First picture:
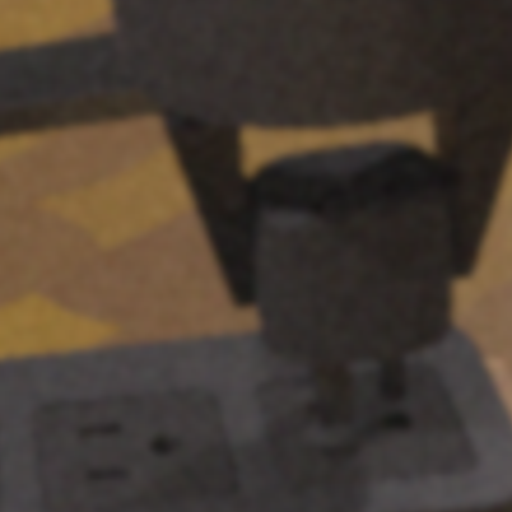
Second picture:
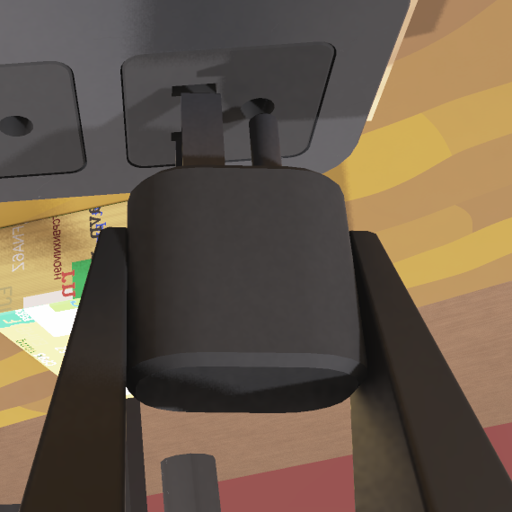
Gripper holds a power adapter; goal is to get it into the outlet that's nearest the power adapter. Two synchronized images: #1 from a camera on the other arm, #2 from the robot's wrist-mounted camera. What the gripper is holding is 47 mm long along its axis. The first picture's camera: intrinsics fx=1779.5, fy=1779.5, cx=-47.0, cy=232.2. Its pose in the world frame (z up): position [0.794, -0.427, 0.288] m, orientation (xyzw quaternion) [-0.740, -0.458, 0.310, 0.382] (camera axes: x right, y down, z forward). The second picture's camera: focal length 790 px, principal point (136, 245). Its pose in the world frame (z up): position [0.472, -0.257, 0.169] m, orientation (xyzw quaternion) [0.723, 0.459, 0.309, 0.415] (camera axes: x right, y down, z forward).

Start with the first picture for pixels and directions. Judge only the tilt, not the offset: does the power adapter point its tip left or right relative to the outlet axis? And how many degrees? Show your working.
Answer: Tip at (360, 399)
30 mm back along its center line: (350, 259)
If it were straight, that would be at (362, 258)
The difference has a component of 12.3 px left
At about 6.02 px/mm, that's 12.3 / 6.02 = 2.0 mm
Its back end leans asin(2.0 / 30) = 4° that way, so its tip points right
=> 4° right

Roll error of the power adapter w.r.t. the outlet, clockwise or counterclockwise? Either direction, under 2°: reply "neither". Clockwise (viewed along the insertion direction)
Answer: Clockwise

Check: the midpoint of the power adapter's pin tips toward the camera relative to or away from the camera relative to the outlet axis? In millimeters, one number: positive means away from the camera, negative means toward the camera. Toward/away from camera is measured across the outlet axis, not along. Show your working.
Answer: The first picture: tip at (360, 399), outlet at (363, 424)
The second picture: tip at (227, 119), outlet at (223, 111)
Let g be the gap along the axis, d the offset away from the first picture's camera, and s the offset to the right in the first picture
s ≈ -0.4 mm
In the first picture it looks 4.4 mm out along the axis: 0.79 g + 0.61 d = 4.4
In the second picture it looks 1.4 mm out along the axis: 0.8 g - 0.55 d + 0.22 s = 1.4
Solving: g = 3.6 mm, d = 2.5 mm
=> 2.5
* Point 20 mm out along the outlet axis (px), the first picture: (364, 332)
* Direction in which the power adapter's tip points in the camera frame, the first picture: [0.18, 0.84, 0.51]
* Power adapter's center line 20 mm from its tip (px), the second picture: (234, 224)
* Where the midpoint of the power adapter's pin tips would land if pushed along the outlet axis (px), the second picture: (225, 101)
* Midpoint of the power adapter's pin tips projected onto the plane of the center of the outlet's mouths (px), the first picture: (360, 415)

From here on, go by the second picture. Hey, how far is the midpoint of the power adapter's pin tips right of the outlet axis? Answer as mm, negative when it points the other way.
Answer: 0.6

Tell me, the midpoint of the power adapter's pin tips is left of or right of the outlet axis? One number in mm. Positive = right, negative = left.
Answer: 0.6
